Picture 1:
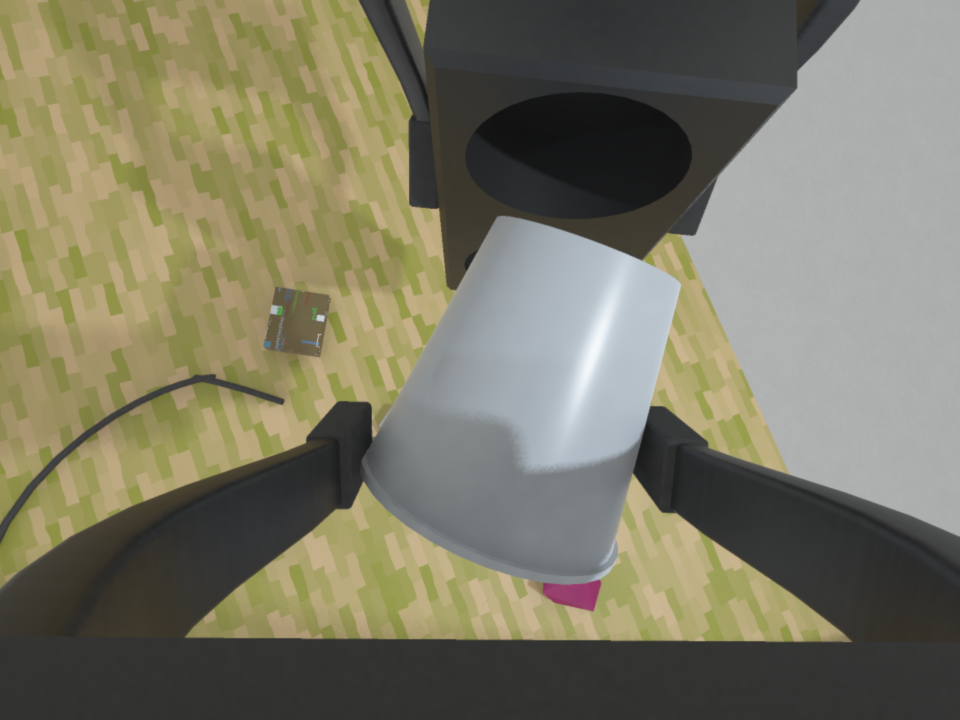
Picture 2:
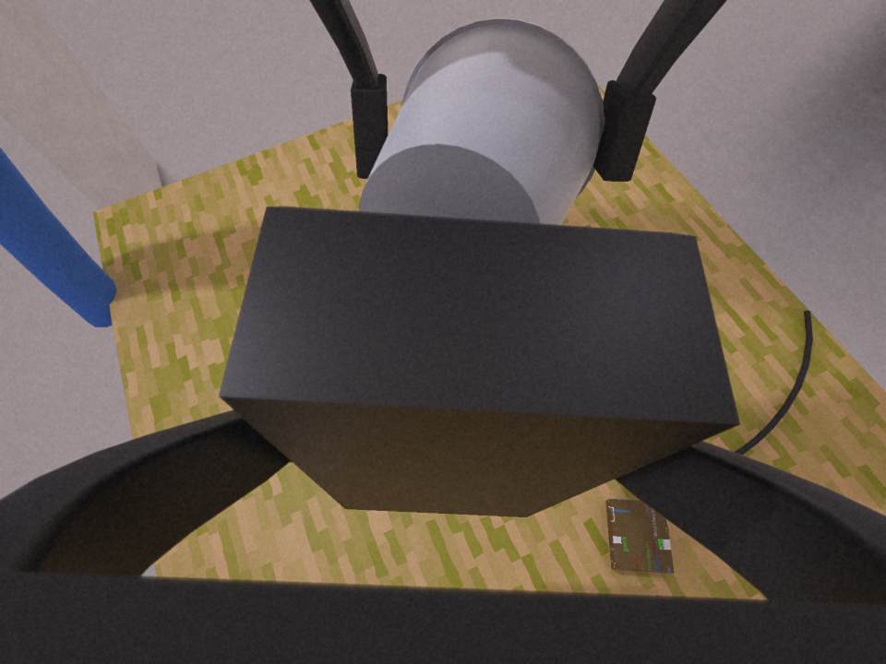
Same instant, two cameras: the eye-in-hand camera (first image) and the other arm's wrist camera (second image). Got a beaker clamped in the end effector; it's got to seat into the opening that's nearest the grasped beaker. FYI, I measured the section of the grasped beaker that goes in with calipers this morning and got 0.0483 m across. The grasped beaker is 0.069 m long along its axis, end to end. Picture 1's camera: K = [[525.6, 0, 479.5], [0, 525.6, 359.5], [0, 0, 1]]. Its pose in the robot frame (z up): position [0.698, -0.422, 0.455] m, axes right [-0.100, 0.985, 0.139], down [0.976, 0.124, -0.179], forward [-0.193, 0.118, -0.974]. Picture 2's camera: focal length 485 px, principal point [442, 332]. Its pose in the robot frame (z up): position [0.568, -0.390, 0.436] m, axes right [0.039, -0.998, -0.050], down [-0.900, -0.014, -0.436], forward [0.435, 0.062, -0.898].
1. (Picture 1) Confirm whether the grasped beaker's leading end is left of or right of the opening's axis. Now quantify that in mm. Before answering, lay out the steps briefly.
Leading end at [586, 252], opening at [574, 168]
Gap along the axis ≈ 20.6 mm
Pushed straight in, it lands at [590, 178]
Its miss has a component of 17.5 px right
Scale that way ≈ 3.98 px/mm
Offset = 17.5 / 3.98 = 4.4 mm
Final answer: right, 4.4 mm

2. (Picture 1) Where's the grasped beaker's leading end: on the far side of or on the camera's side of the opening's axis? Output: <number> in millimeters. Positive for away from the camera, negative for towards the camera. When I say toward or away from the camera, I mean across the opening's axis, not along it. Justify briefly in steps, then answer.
Picture 1: leading end at [586, 252], opening at [574, 168]
Picture 2: leading end at [446, 238], opening at [467, 302]
Let g be the gap along the axis, d the offset away from picture 1's camera, and s the offset to the right in picture 1
s ≈ 4.4 mm
In picture 1 it looks 19.9 mm out along the axis: 0.85 g + 0.52 d - 0.01 s = 19.9
In picture 2 it looks 16.4 mm out along the axis: 0.87 g - 0.47 d + 0.14 s = 16.4
Solving: g = 20.6 mm, d = 4.6 mm
Final answer: 4.6

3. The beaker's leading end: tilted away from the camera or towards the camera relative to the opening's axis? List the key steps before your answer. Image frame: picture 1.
If it were straight, the beaker would be seen about 67° from end-on
It's seen about 84° from end-on
Its tail end leans 84 - 67 = 17° away from the camera, so its leading end points towards the camera
Final answer: towards

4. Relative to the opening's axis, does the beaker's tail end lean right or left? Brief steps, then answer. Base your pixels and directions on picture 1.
Leading end at [586, 252]
50 mm back along its center line: [513, 432]
If it were straight, that would be at [573, 453]
The difference has a component of 62.7 px left
At about 4.04 px/mm, that's 62.7 / 4.04 = 15.5 mm
Its tail end leans asin(15.5 / 50) = 18° that way, so its leading end points right
Final answer: left
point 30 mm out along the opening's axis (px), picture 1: [566, 281]
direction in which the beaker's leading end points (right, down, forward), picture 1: [0.35, -0.92, -0.15]
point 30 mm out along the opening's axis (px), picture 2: [469, 201]
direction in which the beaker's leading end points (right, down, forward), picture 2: [-0.27, 0.66, -0.70]
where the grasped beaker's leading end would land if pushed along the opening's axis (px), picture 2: [444, 309]

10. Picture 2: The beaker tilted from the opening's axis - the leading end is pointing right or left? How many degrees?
left, 13 deg

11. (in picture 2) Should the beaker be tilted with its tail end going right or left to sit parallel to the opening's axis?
left
